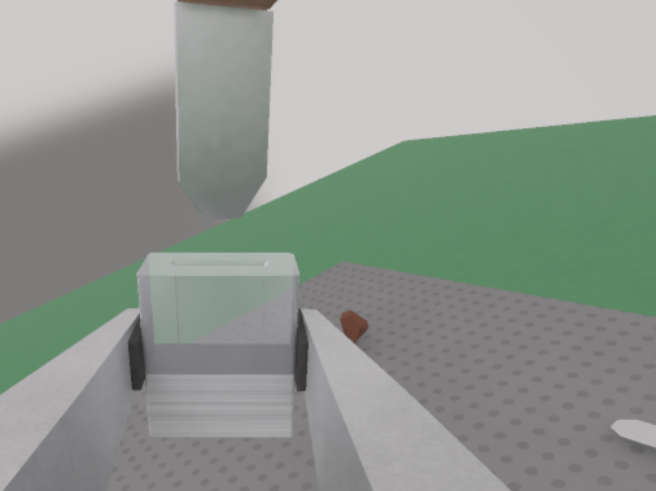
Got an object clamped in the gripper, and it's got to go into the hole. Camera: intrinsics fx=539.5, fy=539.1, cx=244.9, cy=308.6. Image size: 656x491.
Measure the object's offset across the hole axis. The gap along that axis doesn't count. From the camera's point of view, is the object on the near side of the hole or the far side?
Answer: The near side.

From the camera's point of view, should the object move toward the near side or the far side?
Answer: Toward the far side.

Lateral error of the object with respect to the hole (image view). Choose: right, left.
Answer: Right
